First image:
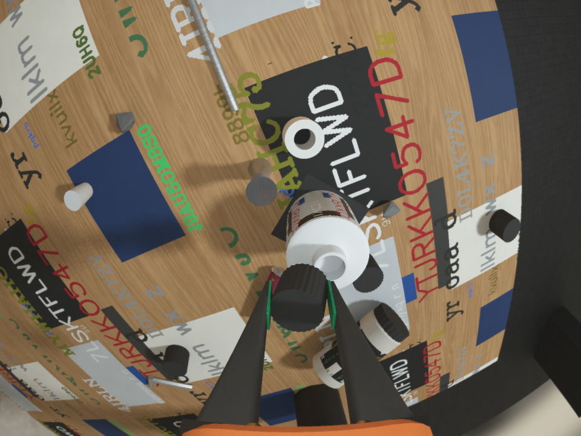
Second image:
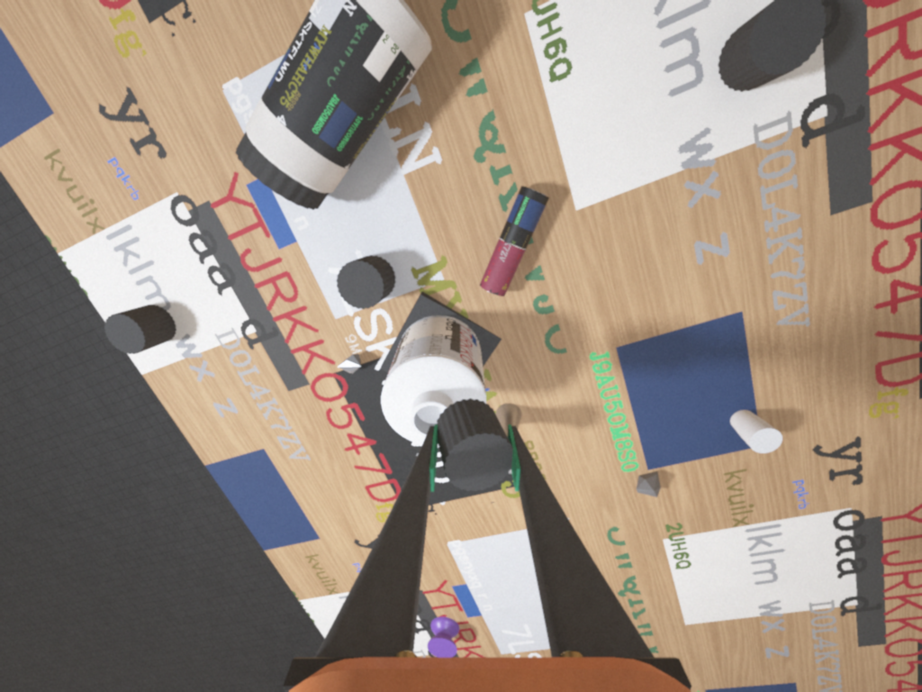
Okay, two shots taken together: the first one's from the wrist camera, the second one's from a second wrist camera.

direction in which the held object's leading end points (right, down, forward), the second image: [-0.20, -0.40, 0.90]
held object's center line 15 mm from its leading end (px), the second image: [473, 444]
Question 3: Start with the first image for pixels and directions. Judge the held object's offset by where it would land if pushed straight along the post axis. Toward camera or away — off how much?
2 mm away from the camera.
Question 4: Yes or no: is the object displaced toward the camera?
No
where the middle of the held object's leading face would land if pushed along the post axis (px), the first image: [303, 275]
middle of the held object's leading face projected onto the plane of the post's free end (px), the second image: [466, 412]
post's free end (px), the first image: [331, 268]
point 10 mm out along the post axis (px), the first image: [332, 276]
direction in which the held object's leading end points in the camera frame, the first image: [0.20, -0.36, 0.91]
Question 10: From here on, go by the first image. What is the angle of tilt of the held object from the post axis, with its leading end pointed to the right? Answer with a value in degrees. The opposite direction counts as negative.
11
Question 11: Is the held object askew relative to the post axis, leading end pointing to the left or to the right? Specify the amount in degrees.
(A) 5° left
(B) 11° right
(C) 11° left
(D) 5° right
B
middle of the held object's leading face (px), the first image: [304, 284]
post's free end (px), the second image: [431, 420]
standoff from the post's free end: 11 mm
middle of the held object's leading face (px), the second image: [466, 425]
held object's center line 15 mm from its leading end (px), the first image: [300, 298]
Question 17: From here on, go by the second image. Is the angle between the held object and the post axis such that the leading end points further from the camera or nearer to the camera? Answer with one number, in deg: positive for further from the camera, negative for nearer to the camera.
1
